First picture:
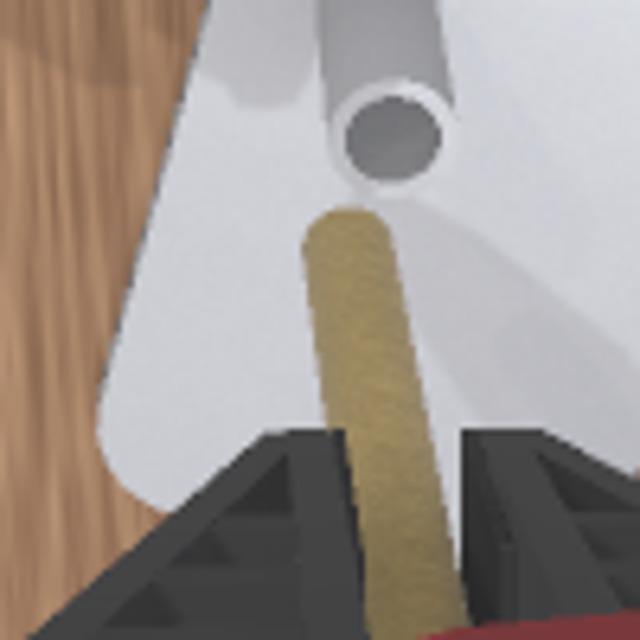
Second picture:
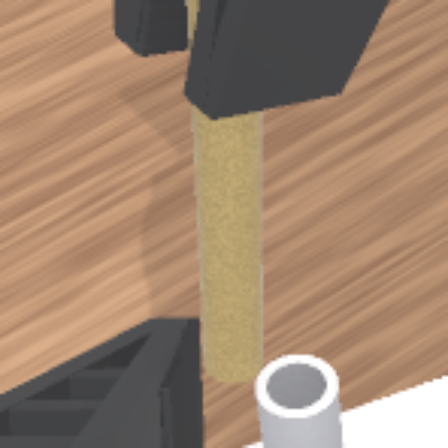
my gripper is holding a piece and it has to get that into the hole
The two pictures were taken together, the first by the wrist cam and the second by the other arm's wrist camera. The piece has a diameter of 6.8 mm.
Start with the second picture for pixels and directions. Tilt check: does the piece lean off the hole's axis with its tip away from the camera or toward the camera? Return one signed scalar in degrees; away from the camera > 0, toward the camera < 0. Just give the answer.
-1
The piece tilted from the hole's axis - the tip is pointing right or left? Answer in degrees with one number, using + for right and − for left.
-4
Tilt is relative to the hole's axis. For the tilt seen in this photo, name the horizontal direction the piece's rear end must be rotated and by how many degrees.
Left, 4°
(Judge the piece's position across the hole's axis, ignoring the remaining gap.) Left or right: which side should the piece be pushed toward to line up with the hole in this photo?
right
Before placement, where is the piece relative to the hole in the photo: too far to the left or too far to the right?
It's too far to the left.
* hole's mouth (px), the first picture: (393, 140)
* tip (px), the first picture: (347, 249)
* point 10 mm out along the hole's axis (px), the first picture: (400, 204)
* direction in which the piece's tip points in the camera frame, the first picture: [-0.04, -0.51, 0.86]
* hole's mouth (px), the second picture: (296, 385)
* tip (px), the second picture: (233, 361)
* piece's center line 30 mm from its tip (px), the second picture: (228, 169)
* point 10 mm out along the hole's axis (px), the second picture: (290, 330)
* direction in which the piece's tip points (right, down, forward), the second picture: [-0.05, 0.66, 0.75]
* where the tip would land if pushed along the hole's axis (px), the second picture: (238, 392)
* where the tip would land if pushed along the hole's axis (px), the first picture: (344, 211)
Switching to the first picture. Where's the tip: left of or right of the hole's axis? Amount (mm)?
left, 4.2 mm
